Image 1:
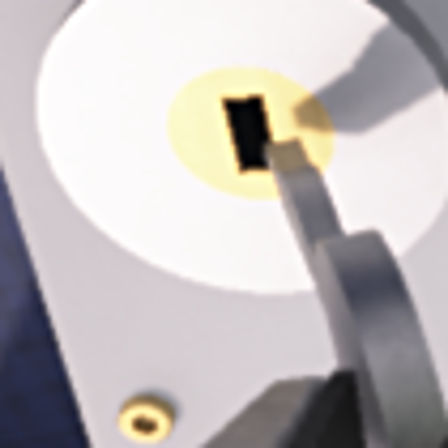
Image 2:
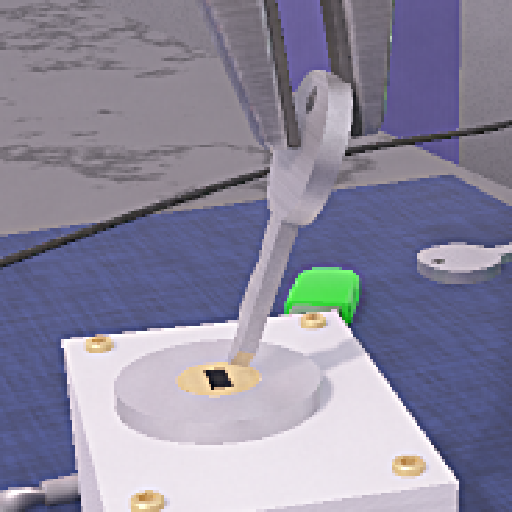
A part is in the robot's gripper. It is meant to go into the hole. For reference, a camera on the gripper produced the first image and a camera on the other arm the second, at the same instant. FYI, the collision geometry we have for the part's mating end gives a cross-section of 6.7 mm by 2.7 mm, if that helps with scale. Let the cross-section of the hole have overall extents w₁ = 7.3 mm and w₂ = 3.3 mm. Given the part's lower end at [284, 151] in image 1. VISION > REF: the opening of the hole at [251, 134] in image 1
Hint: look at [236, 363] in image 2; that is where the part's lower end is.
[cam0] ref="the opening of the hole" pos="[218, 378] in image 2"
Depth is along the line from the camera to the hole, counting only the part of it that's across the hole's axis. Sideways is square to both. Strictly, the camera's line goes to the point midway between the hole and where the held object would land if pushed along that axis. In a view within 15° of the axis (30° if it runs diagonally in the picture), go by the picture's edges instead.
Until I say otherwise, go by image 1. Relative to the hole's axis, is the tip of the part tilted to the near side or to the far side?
far side
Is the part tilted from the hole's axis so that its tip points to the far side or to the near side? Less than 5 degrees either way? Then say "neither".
far side
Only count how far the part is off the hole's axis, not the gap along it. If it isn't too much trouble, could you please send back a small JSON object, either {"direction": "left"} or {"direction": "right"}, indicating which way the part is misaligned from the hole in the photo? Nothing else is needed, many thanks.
{"direction": "right"}
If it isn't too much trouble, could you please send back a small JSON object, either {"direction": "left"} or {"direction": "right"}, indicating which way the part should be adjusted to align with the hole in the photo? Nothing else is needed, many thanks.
{"direction": "left"}
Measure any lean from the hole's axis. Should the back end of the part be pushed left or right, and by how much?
Left, 18°
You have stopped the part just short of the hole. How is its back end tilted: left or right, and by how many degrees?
Right, 18°
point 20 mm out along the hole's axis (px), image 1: [198, 294]
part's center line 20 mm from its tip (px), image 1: [343, 287]
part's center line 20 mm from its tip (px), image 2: [277, 240]
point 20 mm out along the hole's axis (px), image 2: [210, 253]
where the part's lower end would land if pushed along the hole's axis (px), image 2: [237, 377]
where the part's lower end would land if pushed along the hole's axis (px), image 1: [289, 134]
